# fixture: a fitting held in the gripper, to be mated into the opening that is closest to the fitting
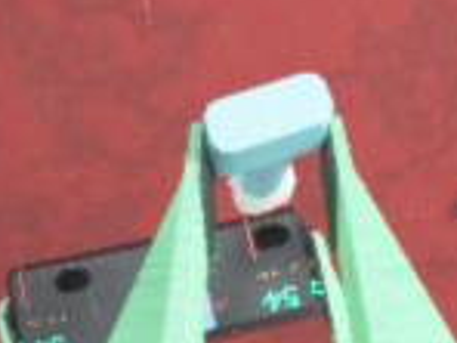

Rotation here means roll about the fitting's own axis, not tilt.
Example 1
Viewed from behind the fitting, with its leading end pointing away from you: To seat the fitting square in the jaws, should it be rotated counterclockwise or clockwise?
Clockwise
